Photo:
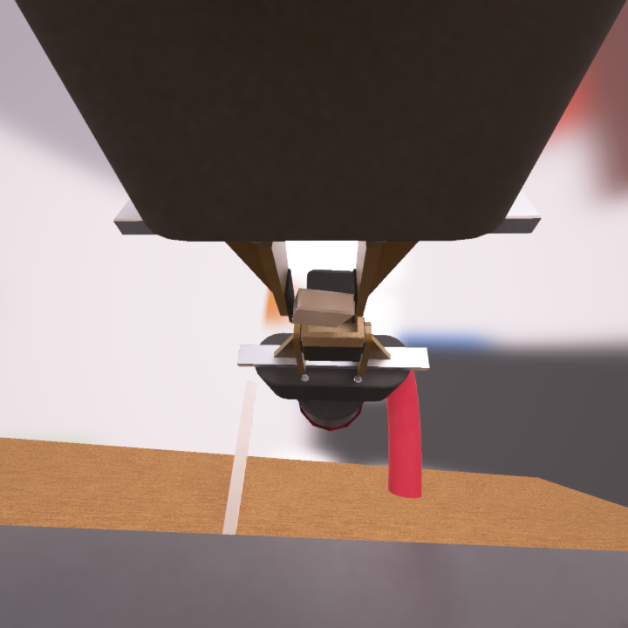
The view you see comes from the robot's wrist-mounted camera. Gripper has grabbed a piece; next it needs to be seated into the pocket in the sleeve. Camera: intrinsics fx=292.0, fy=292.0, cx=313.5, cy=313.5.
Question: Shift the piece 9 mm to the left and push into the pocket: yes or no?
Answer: No. That move goes the wrong way. Tilt the piece's back end 11° to the left and 26° away from the viewer, pivoting on its leading end. Move the piece 9 mm to the right. Then slide it straight in.
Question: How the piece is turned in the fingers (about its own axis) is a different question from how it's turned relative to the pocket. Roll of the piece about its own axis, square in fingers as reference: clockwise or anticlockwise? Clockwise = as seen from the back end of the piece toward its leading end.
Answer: clockwise
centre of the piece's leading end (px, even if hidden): [313, 317]
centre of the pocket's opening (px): [332, 322]
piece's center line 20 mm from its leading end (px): [321, 308]
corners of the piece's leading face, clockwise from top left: [293, 308], [334, 313], [333, 325], [292, 321]
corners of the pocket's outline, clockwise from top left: [308, 313], [357, 314], [358, 332], [307, 331]
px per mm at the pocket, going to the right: 2.0
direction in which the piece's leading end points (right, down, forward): [-0.16, 0.20, 0.97]
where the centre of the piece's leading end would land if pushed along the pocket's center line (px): [314, 324]
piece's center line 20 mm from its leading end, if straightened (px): [311, 289]
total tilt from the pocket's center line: 28°
